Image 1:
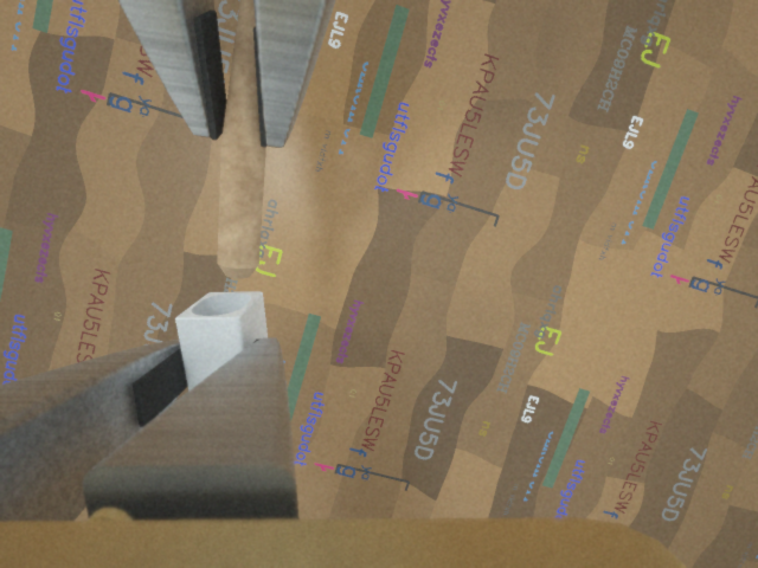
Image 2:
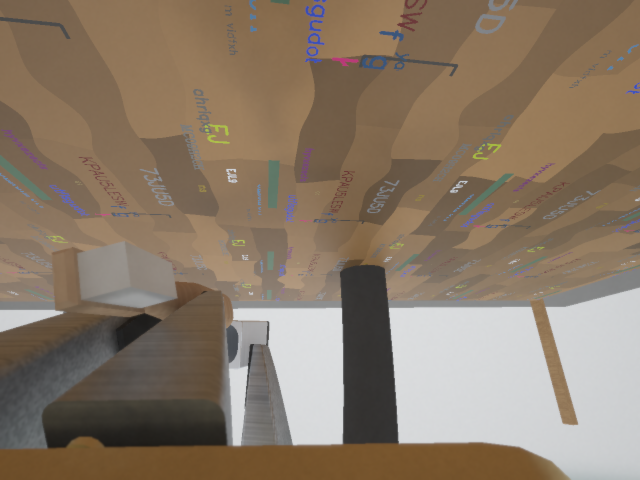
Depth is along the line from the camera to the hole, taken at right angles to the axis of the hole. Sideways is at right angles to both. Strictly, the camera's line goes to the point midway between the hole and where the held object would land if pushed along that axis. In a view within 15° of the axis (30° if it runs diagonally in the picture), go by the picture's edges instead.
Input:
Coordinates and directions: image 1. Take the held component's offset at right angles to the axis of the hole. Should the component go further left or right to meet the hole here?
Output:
left
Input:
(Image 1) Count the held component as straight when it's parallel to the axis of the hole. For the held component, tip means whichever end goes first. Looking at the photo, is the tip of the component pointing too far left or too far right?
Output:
It's pointing too far left.
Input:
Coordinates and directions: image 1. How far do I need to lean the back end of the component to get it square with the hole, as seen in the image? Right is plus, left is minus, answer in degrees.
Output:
-9°
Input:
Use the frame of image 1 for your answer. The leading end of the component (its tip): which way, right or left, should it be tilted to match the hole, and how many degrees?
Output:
Right, 9°
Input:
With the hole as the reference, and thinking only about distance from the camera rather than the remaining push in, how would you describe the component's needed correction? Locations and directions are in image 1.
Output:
Closer to the camera
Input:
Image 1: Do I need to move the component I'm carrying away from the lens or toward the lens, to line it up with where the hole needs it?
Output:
I need to move it toward the lens.
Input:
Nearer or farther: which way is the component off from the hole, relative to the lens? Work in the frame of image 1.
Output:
Farther
